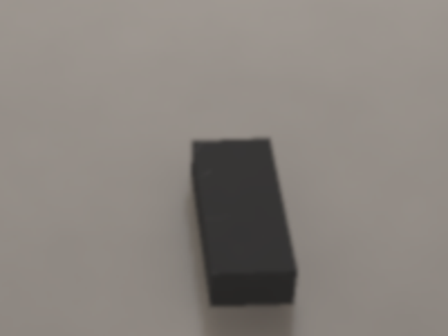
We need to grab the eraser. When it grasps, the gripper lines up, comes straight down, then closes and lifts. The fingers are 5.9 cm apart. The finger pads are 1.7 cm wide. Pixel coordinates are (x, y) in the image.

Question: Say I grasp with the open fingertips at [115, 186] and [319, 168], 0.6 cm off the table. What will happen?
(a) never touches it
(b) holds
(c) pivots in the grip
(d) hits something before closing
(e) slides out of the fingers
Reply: b
